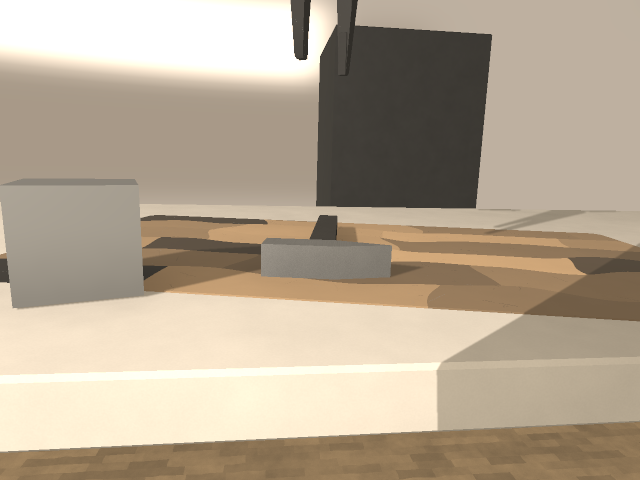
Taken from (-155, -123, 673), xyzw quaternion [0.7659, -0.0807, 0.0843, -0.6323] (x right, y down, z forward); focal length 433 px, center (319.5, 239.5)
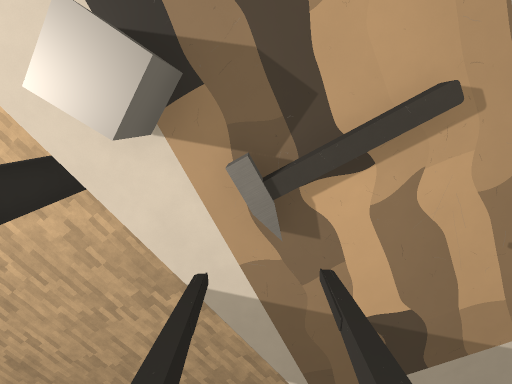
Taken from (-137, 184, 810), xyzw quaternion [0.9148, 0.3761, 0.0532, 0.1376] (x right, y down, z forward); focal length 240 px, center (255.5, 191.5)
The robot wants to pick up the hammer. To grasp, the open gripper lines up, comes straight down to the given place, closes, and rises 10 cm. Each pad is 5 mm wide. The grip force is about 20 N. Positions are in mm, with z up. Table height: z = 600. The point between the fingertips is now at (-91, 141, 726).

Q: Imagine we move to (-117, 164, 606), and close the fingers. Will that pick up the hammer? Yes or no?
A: No

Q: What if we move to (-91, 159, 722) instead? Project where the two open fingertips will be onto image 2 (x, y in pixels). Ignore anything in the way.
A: (238, 246) and (350, 242)

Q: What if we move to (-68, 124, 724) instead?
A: (222, 328) and (322, 325)

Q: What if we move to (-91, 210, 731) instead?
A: (340, 163) and (479, 157)

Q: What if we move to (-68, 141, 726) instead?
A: (248, 310) and (355, 307)

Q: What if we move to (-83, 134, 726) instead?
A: (211, 299) and (319, 296)

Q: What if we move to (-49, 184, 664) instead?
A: (317, 218) and (387, 215)

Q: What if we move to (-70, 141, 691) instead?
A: (248, 262) and (329, 259)

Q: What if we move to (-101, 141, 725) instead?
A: (190, 262) and (303, 258)
